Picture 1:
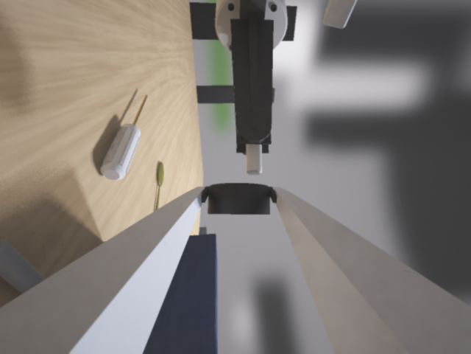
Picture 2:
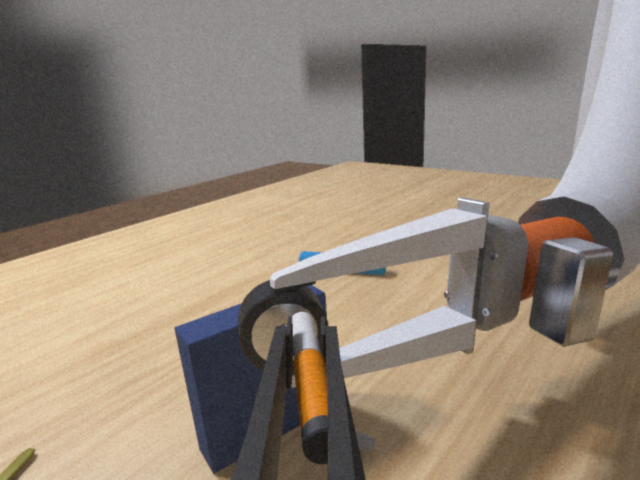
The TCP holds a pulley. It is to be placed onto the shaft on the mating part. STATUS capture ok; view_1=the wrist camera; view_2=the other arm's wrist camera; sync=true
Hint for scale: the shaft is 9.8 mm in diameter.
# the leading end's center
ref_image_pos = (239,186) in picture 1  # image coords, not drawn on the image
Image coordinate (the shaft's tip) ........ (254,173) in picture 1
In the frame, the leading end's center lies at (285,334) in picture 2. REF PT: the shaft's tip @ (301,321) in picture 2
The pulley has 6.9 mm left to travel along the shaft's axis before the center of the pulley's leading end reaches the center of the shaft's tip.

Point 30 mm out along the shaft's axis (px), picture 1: (254,222)
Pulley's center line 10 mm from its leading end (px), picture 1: (239,202)
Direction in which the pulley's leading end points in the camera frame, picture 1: [0.01, -0.99, 0.16]
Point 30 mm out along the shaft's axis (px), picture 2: (296,293)
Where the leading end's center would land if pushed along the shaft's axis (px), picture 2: (285,342)
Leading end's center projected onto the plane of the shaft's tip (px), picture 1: (239,176)
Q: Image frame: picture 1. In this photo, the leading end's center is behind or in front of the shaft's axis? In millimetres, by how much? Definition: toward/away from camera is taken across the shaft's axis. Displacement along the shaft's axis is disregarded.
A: 6.2 mm behind
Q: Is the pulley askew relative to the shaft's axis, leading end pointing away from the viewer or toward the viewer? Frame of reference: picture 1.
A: Toward
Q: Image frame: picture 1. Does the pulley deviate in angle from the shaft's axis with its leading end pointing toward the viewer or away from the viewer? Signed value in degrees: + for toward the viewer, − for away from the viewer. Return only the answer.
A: 5
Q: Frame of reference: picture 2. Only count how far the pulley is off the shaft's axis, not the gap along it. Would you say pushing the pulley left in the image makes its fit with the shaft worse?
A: Yes
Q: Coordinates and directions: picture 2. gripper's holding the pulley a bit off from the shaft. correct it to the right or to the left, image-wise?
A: to the right
